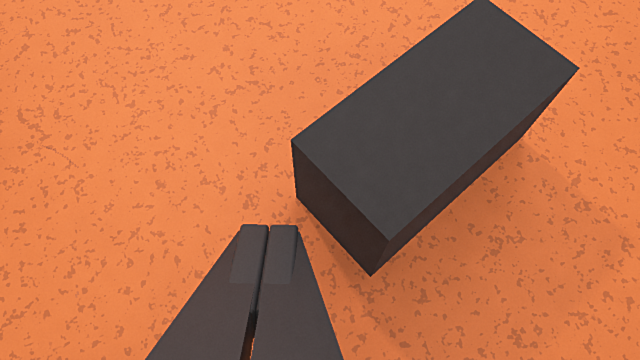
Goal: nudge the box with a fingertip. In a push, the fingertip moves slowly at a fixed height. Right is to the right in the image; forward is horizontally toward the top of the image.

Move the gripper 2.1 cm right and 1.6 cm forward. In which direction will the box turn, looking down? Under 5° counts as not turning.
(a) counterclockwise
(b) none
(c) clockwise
b

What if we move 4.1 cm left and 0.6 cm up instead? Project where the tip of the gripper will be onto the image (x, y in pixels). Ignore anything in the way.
(101, 229)

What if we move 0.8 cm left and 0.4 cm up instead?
(237, 232)

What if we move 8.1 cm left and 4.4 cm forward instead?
(1, 91)

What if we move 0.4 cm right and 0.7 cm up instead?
(283, 228)

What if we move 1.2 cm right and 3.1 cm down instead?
(316, 265)

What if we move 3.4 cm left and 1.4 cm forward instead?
(145, 186)

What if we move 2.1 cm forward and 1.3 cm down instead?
(276, 183)
